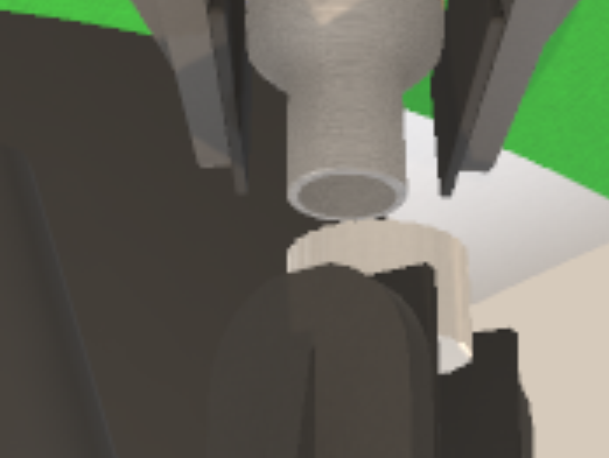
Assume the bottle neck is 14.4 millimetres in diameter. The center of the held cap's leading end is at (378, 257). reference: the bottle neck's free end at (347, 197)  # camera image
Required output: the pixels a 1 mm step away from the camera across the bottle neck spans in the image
3.7
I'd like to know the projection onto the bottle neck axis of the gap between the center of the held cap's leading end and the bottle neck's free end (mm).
11 mm
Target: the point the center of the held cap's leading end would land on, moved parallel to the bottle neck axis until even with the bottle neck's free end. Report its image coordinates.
(375, 170)
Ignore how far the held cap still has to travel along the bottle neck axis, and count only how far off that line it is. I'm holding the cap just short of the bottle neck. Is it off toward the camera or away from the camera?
It's off toward the camera.
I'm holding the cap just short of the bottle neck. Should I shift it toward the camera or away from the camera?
I should shift it away from the camera.
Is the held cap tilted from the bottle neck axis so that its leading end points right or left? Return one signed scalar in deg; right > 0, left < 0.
0
